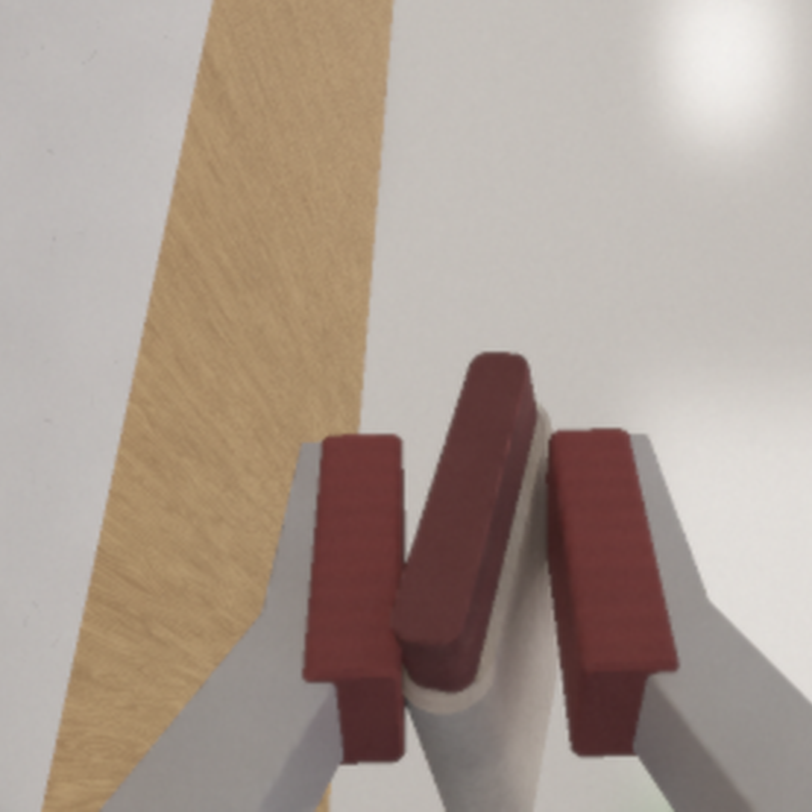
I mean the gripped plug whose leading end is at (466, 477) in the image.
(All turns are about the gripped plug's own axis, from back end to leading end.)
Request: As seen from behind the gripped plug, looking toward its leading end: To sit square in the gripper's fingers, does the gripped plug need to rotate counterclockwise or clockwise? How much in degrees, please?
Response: Clockwise, 17 deg
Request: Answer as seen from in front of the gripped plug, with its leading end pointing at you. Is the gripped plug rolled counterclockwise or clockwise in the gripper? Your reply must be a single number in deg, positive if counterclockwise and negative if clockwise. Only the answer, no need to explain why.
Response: -17
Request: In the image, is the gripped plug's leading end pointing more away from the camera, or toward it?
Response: Toward
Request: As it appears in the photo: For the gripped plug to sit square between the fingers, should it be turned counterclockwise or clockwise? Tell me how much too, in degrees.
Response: Counterclockwise, 17 deg
